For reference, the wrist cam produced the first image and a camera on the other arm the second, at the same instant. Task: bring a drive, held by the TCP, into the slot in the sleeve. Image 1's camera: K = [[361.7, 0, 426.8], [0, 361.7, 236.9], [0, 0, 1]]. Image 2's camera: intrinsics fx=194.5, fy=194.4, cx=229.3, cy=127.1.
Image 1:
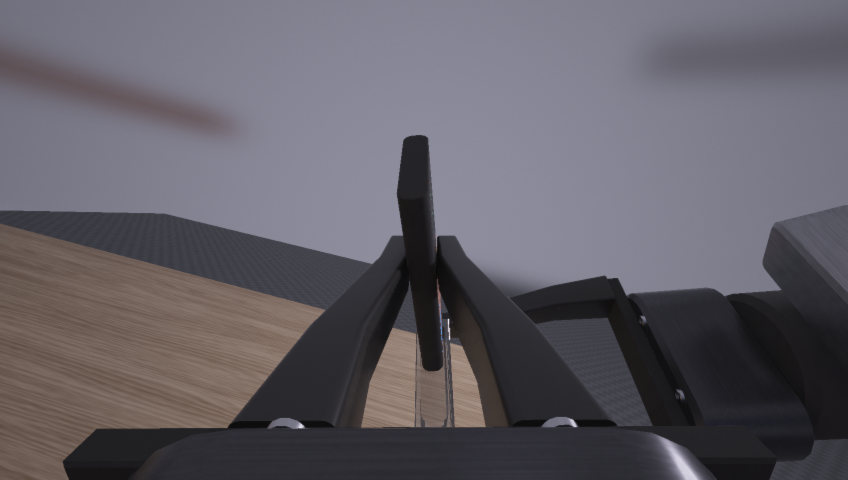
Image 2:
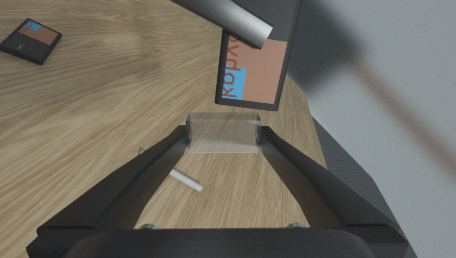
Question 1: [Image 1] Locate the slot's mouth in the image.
[433, 367]
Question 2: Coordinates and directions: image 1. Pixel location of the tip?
[432, 328]
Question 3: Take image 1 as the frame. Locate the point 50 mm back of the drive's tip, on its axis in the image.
[423, 245]
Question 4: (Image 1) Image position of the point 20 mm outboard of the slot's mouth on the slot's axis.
[434, 345]
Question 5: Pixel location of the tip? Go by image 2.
[246, 106]
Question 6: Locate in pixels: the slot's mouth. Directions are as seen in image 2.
[223, 116]
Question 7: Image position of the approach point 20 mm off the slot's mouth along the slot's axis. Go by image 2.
[224, 87]
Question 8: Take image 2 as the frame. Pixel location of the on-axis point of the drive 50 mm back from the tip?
[259, 25]
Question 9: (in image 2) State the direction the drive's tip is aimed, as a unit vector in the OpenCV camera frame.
[-0.13, 0.93, 0.36]
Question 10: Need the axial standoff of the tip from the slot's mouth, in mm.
7.1 mm
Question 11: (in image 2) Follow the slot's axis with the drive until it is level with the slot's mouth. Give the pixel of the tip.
[245, 115]
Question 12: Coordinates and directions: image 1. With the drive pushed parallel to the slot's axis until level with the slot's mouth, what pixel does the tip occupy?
[431, 336]
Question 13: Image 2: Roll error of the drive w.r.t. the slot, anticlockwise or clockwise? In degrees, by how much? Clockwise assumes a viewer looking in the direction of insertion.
0.0°
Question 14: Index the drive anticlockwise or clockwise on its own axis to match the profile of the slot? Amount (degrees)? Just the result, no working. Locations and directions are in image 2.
0.0°
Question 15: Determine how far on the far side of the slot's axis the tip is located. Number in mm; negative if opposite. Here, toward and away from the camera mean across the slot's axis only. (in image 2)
+1.4
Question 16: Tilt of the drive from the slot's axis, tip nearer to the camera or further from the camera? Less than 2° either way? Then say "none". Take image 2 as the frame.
nearer
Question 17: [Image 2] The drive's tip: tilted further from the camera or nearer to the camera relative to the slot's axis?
nearer
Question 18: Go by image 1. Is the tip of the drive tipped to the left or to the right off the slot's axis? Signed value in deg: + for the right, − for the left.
+5.1
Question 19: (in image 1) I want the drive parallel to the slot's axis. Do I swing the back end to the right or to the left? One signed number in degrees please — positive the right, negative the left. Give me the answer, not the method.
+5.1
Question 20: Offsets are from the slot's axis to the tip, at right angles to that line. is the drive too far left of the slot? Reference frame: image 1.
yes
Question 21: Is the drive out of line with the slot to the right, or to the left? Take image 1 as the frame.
left
